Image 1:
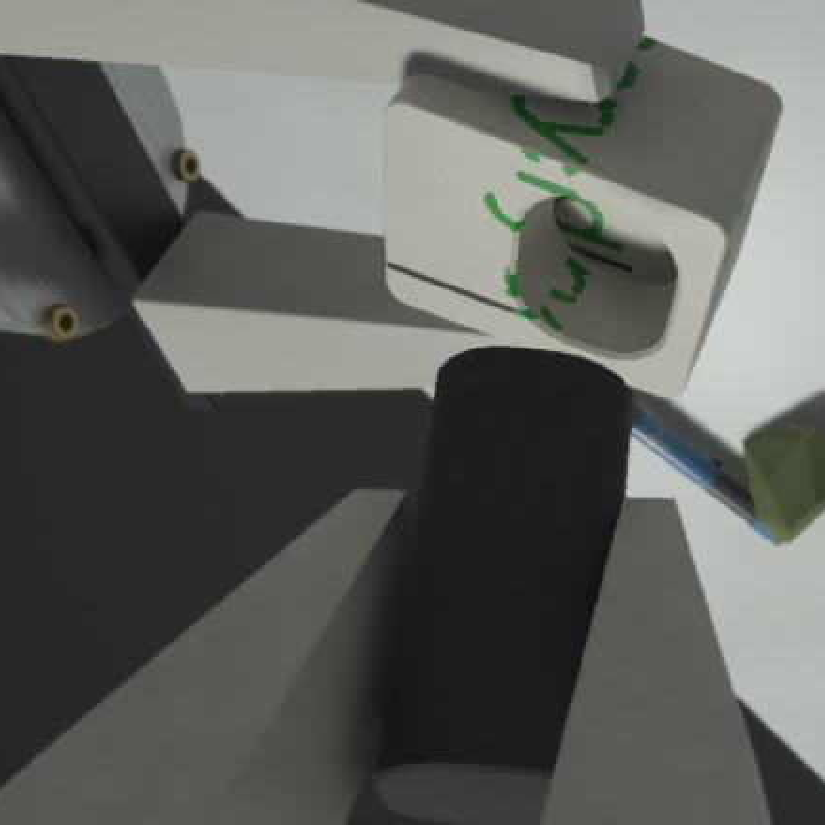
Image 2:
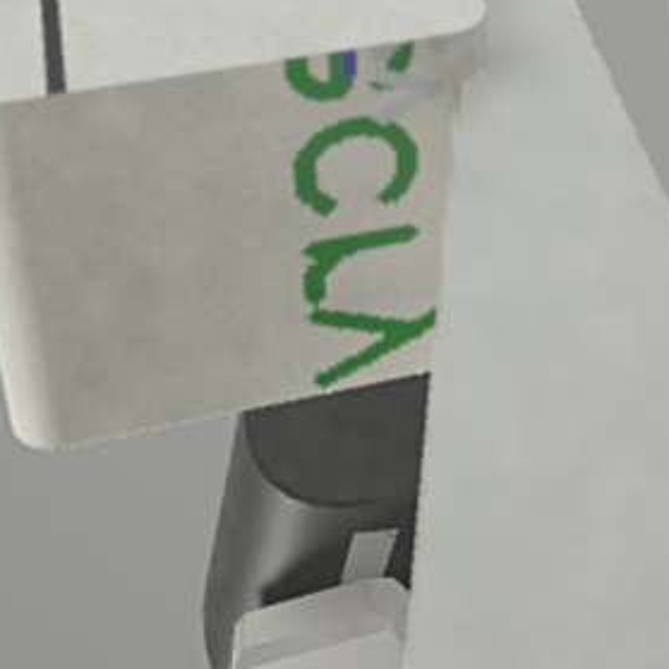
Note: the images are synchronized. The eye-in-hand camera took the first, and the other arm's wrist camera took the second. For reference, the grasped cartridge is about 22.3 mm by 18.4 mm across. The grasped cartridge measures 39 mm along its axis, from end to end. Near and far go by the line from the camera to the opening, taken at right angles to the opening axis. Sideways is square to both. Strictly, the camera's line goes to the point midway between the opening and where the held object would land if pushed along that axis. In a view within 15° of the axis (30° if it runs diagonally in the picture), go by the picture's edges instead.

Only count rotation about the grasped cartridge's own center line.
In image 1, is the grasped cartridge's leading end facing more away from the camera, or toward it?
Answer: away

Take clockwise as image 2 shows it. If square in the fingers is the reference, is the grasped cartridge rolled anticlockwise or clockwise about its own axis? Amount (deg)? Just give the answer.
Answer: anticlockwise, 10°
